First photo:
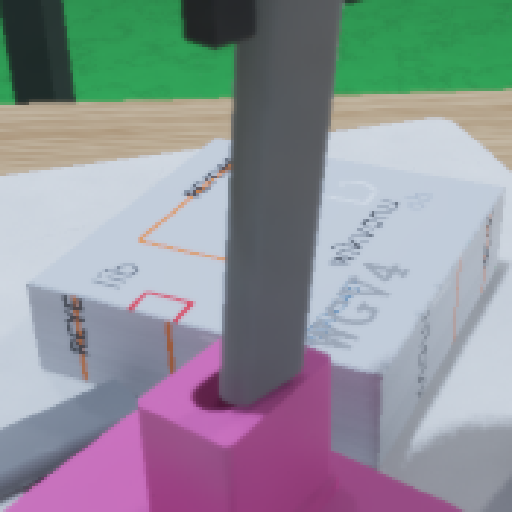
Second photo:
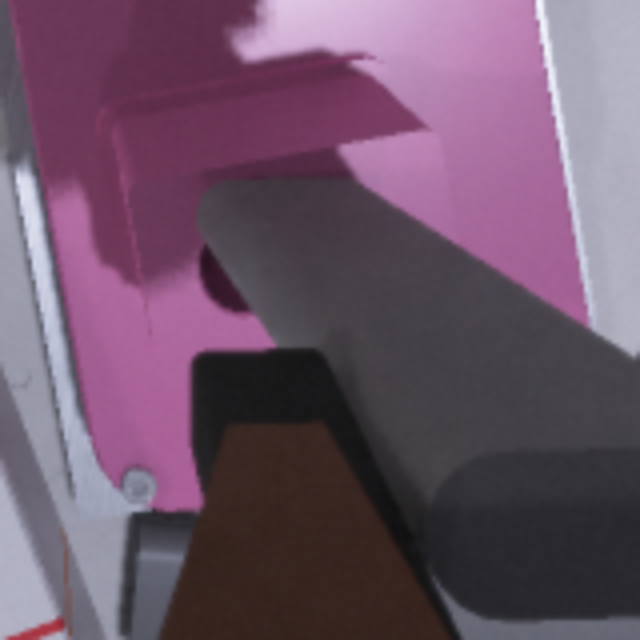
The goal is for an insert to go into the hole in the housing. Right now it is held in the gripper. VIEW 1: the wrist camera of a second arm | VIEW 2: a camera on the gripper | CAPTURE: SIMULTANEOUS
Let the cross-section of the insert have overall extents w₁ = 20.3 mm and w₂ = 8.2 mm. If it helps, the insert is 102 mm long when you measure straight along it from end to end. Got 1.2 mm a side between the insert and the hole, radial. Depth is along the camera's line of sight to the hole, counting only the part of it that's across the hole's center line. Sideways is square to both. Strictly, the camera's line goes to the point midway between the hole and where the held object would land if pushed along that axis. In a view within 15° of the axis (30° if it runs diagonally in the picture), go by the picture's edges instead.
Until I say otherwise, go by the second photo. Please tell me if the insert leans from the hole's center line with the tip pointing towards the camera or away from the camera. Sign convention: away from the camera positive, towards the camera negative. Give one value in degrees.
7
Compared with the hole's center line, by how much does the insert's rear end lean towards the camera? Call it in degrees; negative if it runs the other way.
7
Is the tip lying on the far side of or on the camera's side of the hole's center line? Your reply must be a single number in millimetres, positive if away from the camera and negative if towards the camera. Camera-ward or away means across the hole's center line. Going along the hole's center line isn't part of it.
-6
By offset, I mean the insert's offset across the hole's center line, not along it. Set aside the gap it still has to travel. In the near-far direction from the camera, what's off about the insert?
It's too near the camera.
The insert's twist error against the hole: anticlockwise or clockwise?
The twist error is clockwise.
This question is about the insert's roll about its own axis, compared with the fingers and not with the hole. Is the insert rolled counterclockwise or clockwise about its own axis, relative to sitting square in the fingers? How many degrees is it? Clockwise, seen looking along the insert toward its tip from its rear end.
0 degrees
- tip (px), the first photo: (261, 377)
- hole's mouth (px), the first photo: (236, 378)
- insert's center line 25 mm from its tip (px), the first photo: (269, 277)
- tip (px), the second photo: (286, 215)
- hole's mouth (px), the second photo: (299, 258)
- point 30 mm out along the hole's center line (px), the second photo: (352, 357)
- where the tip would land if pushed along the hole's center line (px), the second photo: (283, 209)
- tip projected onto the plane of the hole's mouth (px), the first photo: (262, 386)
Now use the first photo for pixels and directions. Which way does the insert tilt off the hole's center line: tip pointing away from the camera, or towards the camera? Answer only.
away
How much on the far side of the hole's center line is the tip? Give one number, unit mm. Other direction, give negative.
-3
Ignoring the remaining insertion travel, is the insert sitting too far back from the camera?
No.
